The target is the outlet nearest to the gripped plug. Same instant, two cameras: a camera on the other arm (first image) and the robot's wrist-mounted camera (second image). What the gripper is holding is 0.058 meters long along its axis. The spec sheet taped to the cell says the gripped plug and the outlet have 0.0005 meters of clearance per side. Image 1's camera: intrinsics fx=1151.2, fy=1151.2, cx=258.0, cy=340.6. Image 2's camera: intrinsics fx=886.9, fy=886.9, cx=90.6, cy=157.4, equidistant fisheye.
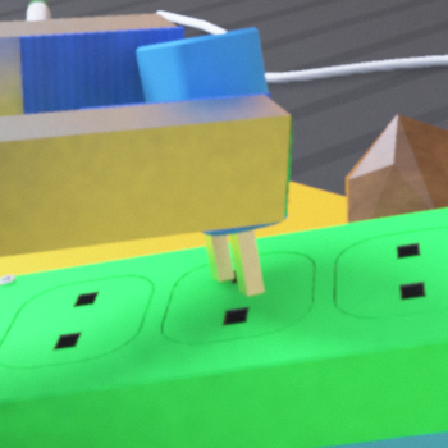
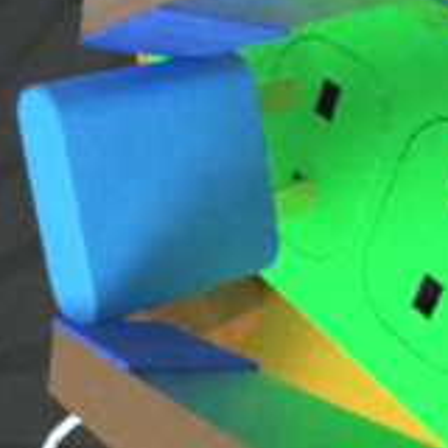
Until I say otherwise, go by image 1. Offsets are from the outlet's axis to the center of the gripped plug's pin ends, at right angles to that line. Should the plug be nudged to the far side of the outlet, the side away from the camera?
Yes
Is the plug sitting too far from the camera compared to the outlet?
No
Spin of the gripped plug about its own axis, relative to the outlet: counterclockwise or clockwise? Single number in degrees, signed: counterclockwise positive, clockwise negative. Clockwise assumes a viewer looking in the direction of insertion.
26
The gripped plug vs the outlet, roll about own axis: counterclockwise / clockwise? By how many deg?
counterclockwise, 26°
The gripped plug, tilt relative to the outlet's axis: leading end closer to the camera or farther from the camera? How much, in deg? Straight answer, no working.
closer, 12°
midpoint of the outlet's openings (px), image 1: [239, 295]
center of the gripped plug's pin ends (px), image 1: [237, 286]
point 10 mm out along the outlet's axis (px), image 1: [231, 257]
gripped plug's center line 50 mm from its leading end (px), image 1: [199, 73]
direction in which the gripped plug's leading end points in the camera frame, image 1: [0.17, 0.95, 0.26]
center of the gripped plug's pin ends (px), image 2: [303, 142]
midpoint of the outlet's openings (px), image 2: [312, 147]
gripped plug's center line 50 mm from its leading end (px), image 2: [92, 199]
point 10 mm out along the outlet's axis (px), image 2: [277, 148]
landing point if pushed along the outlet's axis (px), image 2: [313, 142]
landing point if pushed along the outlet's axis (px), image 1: [239, 297]
